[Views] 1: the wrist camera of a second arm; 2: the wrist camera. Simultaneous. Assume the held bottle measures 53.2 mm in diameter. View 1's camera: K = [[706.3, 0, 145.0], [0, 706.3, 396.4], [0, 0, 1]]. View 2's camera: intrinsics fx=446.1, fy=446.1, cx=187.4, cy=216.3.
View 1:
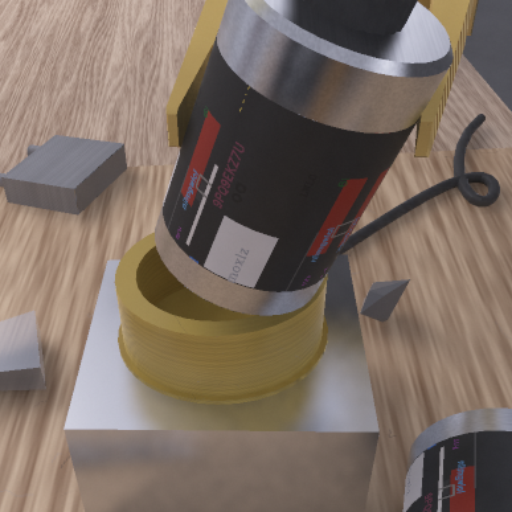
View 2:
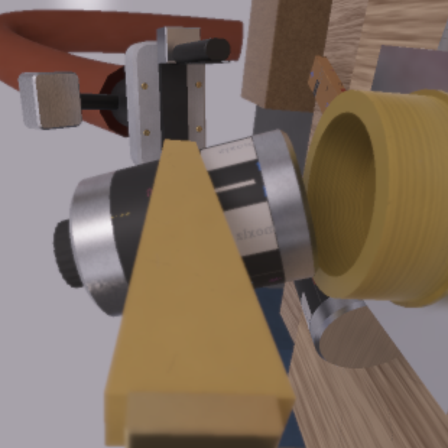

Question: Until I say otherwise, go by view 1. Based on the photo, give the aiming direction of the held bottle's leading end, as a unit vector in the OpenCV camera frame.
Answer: [-0.24, 0.60, 0.76]
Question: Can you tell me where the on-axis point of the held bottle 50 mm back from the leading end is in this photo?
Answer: (302, 109)
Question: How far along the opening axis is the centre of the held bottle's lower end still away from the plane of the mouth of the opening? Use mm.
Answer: 9.0 mm
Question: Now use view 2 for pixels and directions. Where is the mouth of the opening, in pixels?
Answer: (334, 195)
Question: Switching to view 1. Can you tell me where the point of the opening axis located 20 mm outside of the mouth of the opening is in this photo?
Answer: (217, 214)
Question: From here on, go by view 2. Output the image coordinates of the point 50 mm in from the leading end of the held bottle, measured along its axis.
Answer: (165, 232)
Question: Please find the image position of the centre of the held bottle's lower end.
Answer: (300, 201)
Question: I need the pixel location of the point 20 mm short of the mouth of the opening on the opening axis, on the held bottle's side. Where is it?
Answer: (276, 191)
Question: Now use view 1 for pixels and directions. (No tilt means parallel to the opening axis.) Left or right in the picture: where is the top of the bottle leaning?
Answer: Right
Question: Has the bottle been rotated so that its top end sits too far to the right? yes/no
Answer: yes
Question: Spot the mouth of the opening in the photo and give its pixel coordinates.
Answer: (219, 269)
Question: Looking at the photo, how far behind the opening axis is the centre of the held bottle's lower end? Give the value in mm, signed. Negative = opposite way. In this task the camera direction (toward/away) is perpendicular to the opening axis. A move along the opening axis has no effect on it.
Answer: -6.9
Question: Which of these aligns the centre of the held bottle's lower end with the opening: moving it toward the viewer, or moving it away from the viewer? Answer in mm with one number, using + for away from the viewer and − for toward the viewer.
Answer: +6.9
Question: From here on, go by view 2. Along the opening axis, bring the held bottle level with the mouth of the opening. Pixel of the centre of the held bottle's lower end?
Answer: (324, 203)
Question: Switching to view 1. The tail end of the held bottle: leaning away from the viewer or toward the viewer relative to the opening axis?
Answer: Toward
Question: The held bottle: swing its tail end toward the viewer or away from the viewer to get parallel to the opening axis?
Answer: Away
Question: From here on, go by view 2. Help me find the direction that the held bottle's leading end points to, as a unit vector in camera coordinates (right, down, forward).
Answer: [0.96, -0.22, -0.15]
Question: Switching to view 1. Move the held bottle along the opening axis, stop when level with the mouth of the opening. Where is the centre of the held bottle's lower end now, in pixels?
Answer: (236, 281)
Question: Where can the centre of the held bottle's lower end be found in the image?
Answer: (236, 256)
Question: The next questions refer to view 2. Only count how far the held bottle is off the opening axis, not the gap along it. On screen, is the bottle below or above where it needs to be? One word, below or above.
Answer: below
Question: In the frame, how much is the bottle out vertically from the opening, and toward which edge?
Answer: 3.0 mm, toward the bottom edge
